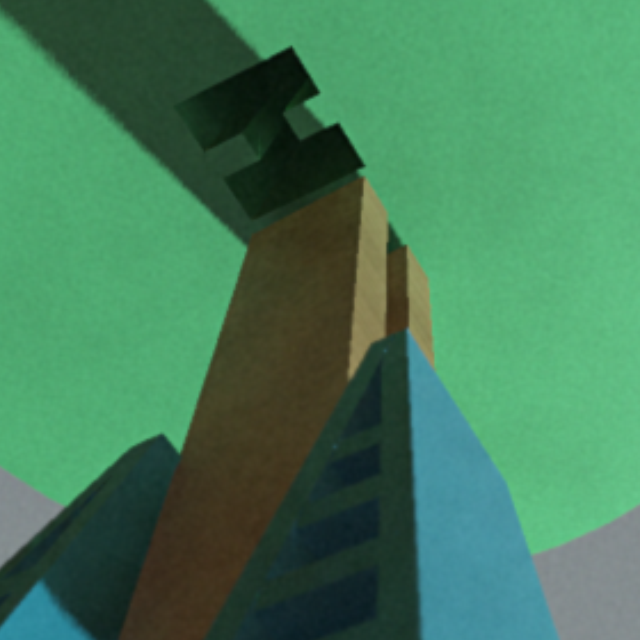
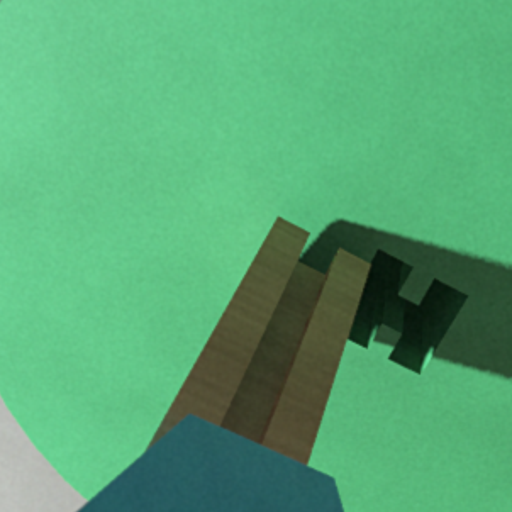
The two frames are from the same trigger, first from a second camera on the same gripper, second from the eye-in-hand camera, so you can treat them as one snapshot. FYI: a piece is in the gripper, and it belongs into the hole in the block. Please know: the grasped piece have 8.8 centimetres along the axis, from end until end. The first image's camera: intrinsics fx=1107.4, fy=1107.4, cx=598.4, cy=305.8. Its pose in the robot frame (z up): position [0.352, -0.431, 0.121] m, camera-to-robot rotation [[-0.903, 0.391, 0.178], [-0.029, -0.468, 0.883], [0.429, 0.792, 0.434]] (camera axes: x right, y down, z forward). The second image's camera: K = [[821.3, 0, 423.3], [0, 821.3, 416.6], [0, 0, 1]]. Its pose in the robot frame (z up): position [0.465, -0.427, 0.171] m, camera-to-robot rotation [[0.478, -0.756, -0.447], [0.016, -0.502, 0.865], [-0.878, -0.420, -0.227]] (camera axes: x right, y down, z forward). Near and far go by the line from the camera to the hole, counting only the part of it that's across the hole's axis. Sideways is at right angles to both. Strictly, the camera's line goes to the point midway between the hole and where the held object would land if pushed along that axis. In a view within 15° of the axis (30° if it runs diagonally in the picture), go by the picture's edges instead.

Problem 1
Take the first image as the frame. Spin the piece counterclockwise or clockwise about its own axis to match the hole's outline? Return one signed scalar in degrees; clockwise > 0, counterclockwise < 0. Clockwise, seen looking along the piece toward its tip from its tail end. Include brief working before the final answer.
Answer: Across its tip, its midline runs from (295, 278) to (389, 229)
Matched to the hole, that would run from (295, 278) to (389, 229)
So it's rolled about 0°
=> 0
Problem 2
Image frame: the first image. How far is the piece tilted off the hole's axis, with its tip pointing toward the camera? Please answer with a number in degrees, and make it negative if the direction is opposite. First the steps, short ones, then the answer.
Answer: Tip at (342, 254)
30 mm back along its center line: (331, 350)
If it were straight, that would be at (296, 365)
The difference has a component of 27.2 px toward the camera
At about 7.45 px/mm, that's 27.2 / 7.45 = 3.7 mm
Its tail end leans asin(3.7 / 30) = 7° that way, so its tip points away from the camera
=> -7
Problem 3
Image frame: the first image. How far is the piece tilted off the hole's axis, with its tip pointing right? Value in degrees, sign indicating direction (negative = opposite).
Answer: -5
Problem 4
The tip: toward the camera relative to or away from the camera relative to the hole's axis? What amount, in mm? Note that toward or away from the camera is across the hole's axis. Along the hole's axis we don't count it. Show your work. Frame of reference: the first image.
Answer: The first image: tip at (342, 254), hole at (271, 136)
The second image: tip at (306, 276), hole at (400, 314)
Let g be the gap along the axis, d the offset away from the first image's camera, and s the offset to the right in the first image
s ≈ 15.6 mm
In the first image it looks 7.9 mm out along the axis: 0.41 g + 0.91 d - 0.11 s = 7.9
In the second image it looks -4.8 mm out along the axis: 0.39 g - 0.9 d + 0.17 s = -4.8
Solving: g = 2.6 mm, d = 9.4 mm
=> Away, 9.4 mm
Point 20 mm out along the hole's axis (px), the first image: (231, 193)
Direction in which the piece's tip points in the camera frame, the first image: [-0.17, -0.41, 0.90]
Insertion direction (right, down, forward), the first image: [-0.03, -0.47, 0.88]
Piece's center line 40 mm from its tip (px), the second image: (246, 414)
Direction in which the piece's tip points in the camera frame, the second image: [0.09, -0.61, 0.79]
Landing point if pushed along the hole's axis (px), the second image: (308, 271)
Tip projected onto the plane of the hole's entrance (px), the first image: (345, 245)
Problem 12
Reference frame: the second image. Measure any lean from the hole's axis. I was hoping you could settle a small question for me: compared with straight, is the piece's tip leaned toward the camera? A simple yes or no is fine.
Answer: Yes
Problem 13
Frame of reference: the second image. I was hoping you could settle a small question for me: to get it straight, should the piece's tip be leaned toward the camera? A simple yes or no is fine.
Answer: No
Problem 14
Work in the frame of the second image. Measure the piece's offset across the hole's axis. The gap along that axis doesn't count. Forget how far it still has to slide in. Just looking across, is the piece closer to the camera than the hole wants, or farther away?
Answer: closer
